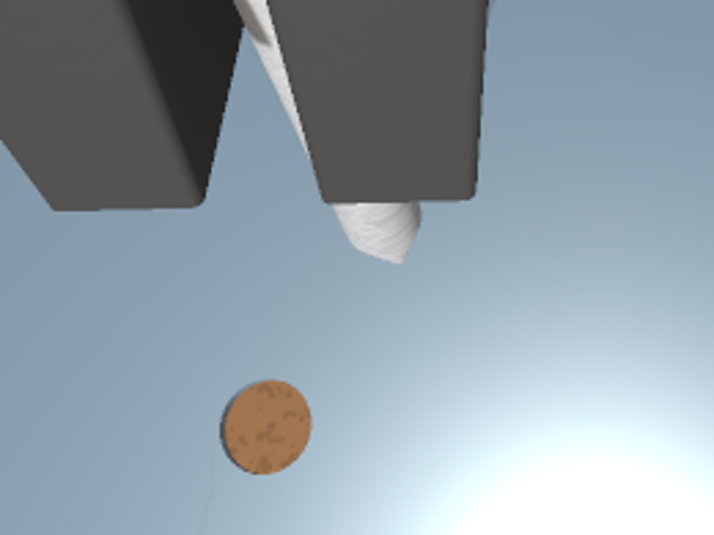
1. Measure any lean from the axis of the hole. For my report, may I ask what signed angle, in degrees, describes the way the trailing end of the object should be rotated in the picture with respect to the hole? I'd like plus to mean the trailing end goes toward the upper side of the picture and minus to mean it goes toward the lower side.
-12.0°
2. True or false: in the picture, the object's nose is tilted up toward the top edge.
False
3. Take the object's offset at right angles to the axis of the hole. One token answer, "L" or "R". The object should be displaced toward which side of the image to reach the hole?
L
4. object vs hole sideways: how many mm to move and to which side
9 mm, left
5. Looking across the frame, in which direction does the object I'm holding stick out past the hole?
To the right.
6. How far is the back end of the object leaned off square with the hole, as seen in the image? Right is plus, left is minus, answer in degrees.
-2.9°
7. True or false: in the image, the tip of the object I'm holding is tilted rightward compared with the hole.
True
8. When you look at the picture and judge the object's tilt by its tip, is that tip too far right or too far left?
The tip is too far right.
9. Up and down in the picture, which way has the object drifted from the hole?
Up
